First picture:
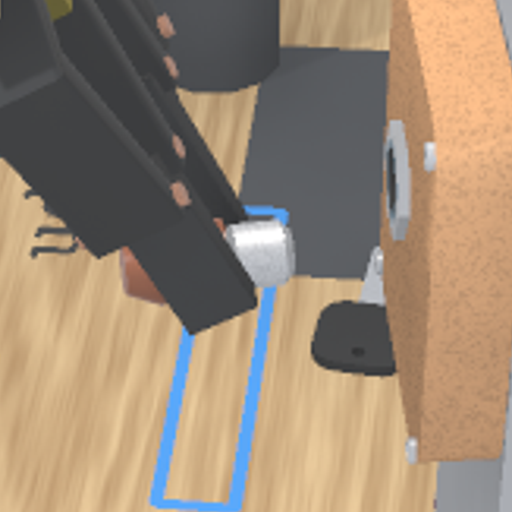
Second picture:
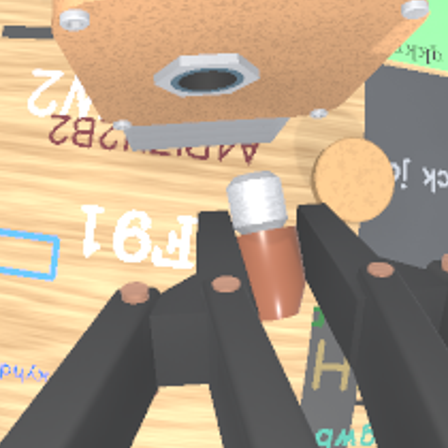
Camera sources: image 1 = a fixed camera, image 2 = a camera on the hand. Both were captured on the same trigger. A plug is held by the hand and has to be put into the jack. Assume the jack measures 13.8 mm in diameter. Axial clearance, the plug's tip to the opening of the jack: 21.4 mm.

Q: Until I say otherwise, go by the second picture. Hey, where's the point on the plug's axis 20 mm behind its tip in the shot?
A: (266,256)
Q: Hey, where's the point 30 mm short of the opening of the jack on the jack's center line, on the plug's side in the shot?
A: (217,209)
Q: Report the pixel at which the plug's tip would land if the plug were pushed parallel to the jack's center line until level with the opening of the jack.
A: (243,91)
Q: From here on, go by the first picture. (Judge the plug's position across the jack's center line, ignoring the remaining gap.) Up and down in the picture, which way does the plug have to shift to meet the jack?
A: Up
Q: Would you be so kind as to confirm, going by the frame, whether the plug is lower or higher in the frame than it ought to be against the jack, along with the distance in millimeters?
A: Lower, 13 mm
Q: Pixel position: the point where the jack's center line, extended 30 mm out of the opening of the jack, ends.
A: (245,187)
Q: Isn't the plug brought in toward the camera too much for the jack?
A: Yes
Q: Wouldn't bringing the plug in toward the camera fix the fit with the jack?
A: No
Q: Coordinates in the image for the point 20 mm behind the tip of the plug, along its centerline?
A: (194,261)
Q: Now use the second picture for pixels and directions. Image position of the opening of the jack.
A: (207,81)
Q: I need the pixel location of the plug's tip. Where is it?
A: (251,175)
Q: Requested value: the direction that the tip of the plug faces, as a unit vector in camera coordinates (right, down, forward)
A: [-0.17, -0.98, 0.14]
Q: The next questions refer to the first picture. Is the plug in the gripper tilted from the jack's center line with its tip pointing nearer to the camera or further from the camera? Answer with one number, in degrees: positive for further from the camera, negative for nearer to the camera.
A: 5
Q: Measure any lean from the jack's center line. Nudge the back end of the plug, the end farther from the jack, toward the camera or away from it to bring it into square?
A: Away from it
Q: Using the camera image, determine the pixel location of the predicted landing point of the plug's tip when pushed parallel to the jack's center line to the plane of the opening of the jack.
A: (394,246)
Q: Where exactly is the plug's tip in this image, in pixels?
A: (290,251)
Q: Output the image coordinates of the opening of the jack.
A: (391,180)
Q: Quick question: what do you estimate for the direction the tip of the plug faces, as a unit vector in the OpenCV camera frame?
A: [0.99, -0.11, 0.06]
